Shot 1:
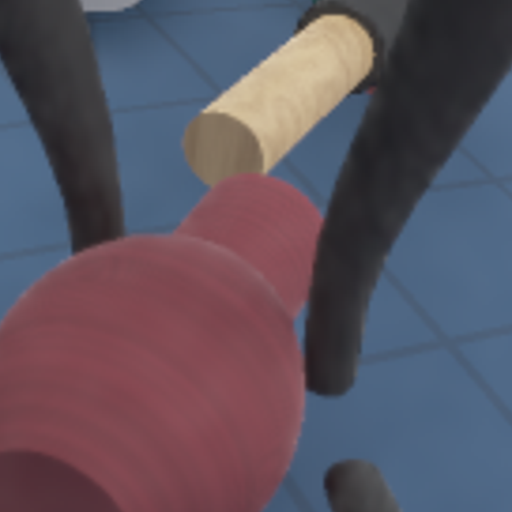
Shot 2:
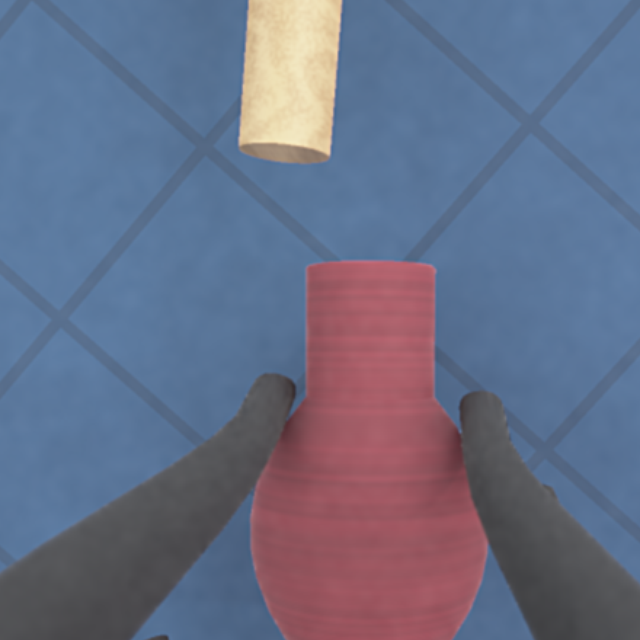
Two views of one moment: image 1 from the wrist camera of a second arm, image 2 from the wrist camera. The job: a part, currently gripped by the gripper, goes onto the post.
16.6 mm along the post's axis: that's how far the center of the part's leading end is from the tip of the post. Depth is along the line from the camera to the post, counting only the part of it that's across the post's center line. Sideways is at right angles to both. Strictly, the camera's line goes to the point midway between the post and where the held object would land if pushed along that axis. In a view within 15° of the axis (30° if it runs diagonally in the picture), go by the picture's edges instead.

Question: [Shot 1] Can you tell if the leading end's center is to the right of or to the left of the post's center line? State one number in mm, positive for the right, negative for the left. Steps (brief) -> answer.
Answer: Leading end at (263, 235), post at (222, 152)
Gap along the axis ≈ 16.6 mm
Pushed straight on, it lands at (308, 187)
Its miss has a component of 84.8 px to the right
Scale that way ≈ 6.4 px/mm
Offset = 84.8 / 6.4 = 13.2 mm
=> 13.2
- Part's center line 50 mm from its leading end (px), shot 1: (110, 444)
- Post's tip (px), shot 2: (284, 153)
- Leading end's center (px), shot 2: (370, 267)
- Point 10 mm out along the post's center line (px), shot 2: (279, 217)
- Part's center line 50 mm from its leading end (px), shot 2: (369, 576)
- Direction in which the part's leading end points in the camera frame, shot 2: [0.01, -1.00, -0.08]
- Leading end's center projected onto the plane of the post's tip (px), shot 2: (379, 161)
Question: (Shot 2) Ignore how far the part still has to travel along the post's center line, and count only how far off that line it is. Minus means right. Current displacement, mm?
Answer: -15.0 mm
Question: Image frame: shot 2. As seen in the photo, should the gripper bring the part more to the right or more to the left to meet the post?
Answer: It should bring it more to the left.
